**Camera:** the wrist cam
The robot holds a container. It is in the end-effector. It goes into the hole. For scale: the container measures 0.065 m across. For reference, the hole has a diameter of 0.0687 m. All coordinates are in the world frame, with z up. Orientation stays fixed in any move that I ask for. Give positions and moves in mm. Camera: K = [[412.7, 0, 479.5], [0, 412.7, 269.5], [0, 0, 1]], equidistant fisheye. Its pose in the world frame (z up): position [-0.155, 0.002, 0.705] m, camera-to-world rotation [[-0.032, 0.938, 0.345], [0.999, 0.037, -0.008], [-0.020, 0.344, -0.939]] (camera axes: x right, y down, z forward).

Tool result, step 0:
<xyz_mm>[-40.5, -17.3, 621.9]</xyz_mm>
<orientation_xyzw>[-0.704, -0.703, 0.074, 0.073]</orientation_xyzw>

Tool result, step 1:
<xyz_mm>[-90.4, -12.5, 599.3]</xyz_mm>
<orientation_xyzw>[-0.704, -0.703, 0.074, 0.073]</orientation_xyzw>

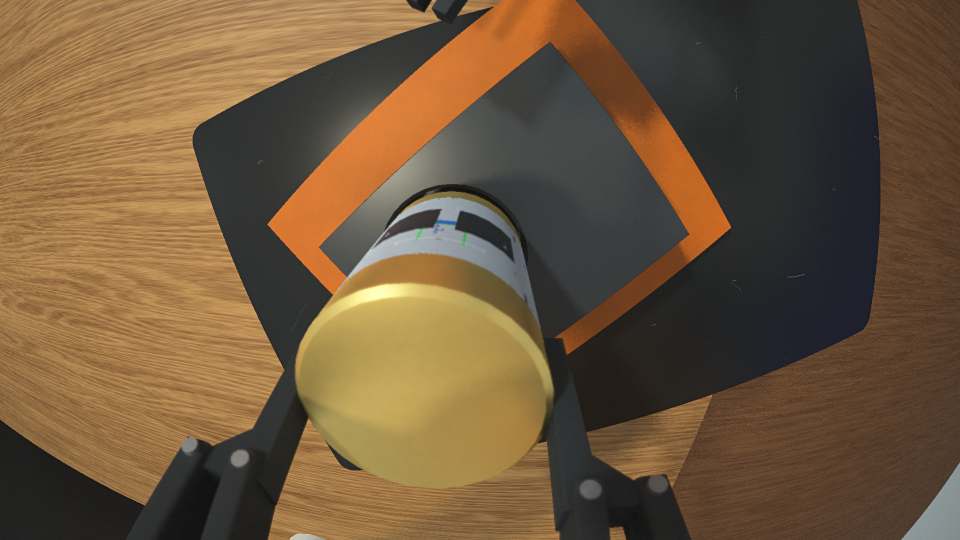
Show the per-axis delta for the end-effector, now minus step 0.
[-49.9, 4.8, -22.6]
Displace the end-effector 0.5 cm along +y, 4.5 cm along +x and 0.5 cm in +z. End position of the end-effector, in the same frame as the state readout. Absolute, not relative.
[-45.4, -7.5, 604.3]
